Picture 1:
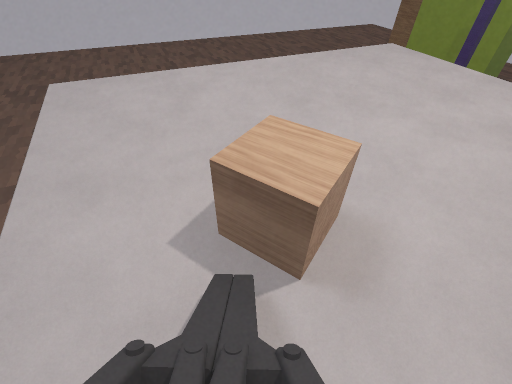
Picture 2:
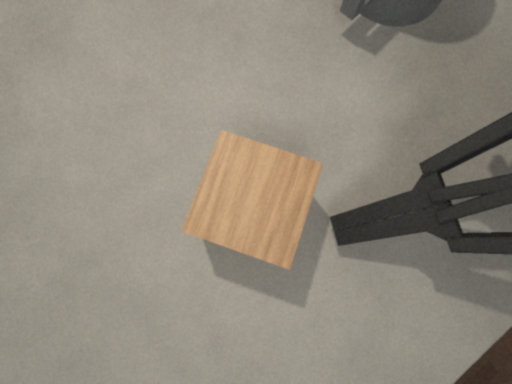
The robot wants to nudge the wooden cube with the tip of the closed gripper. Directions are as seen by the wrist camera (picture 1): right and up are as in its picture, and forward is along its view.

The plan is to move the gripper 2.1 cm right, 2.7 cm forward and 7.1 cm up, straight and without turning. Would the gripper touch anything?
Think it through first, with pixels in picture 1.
Path of the gripper's tip: (233, 293) to (273, 156)
Height above the table: 0.9 cm to 4.3 cm
After 2.4 cm, a finger hits the wooden cube at (264, 229).
Answer: Yes.
